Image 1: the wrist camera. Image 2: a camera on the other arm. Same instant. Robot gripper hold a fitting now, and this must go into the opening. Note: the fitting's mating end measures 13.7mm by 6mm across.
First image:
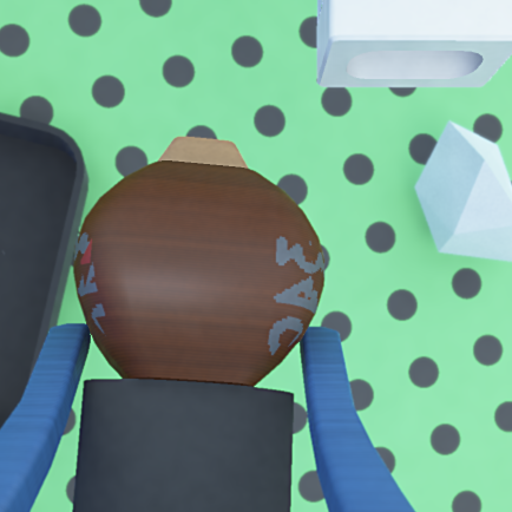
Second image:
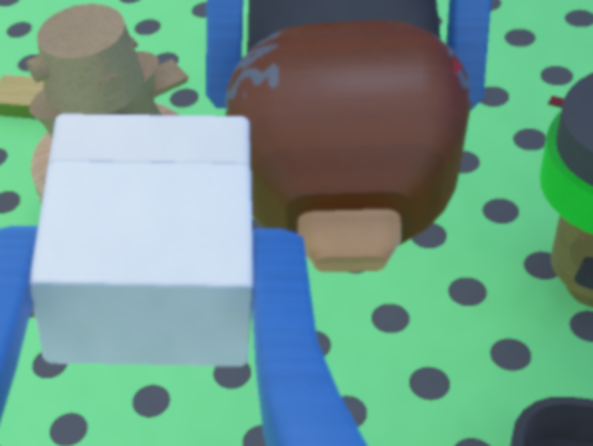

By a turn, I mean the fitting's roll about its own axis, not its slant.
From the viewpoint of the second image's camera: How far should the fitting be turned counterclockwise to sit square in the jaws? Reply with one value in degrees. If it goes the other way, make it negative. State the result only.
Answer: -7
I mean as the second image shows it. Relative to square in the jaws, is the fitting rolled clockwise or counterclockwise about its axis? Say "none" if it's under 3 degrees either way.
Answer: Counterclockwise
